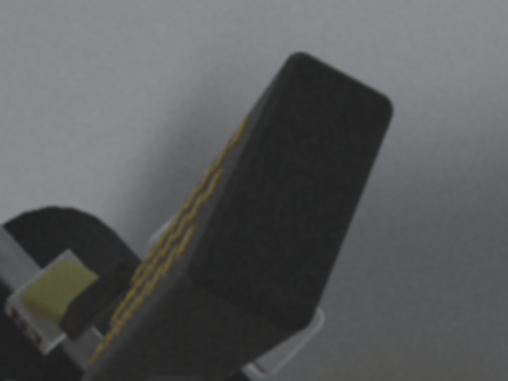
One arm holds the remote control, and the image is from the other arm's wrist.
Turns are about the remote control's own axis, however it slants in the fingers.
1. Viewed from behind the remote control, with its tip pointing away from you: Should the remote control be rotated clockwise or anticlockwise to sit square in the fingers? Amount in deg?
anticlockwise, 22°
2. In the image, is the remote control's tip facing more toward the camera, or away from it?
toward
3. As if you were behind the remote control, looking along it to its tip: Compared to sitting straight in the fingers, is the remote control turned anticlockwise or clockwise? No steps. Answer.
clockwise
